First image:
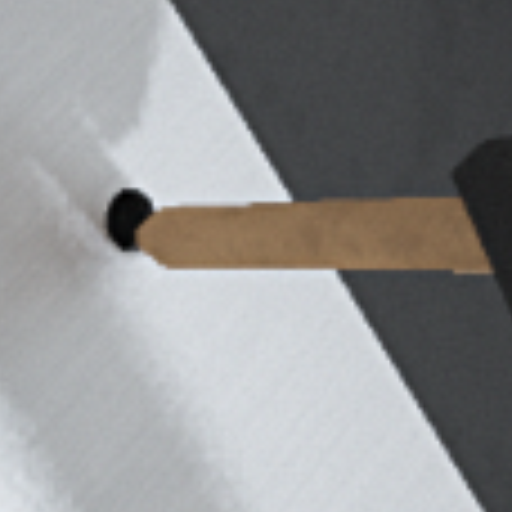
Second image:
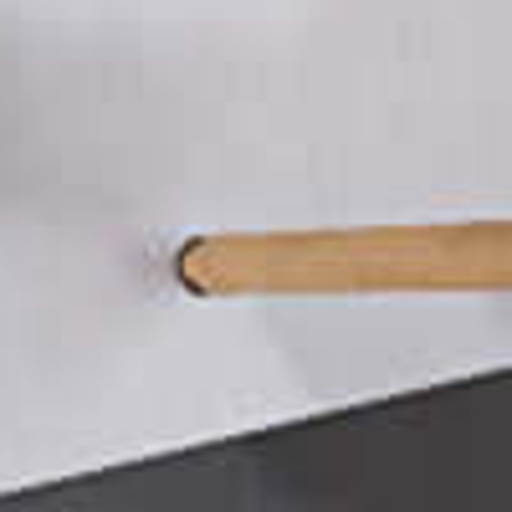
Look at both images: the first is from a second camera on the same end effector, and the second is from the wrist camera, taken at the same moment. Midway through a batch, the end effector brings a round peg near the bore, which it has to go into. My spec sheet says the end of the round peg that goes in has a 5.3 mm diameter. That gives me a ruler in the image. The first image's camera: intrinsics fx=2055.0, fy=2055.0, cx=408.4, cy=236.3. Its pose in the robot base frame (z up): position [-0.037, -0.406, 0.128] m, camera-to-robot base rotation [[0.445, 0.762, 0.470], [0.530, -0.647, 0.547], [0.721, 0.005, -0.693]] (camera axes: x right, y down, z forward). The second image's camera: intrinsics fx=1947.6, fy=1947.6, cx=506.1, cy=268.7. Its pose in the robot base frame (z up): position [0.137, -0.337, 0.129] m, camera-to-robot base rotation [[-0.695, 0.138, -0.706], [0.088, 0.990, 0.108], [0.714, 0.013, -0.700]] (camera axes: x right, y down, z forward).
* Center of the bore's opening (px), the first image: [131, 220]
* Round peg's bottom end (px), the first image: [147, 237]
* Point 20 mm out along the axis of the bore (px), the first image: [290, 219]
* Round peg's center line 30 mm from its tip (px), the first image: [385, 234]
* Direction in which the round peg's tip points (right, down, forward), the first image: [-0.69, 0.01, 0.73]
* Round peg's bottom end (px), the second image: [193, 266]
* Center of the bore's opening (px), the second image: [202, 266]
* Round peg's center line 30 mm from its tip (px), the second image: [438, 257]
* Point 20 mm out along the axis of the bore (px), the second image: [350, 269]
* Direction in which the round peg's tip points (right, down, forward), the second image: [-0.74, 0.02, 0.67]
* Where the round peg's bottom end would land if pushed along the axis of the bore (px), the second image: [186, 265]
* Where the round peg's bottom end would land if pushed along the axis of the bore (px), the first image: [139, 237]
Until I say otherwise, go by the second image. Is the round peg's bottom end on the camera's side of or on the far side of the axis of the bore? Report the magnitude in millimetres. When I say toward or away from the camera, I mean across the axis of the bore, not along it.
Camera's side, 1.8 mm
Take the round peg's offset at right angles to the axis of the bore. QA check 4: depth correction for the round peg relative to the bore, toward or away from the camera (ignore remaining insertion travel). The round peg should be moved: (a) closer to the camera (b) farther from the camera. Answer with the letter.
b
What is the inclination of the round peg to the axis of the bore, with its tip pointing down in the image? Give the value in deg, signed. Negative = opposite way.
+2.0
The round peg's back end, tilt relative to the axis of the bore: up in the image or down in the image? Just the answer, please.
Up
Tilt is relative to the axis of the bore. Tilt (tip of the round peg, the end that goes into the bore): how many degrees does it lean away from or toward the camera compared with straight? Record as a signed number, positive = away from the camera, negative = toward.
-2.1°
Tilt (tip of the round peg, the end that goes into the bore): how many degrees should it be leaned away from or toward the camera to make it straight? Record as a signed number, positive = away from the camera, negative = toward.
2.1°
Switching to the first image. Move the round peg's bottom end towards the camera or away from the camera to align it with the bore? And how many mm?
Towards, 0.9 mm
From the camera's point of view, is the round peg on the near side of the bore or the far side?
The far side.
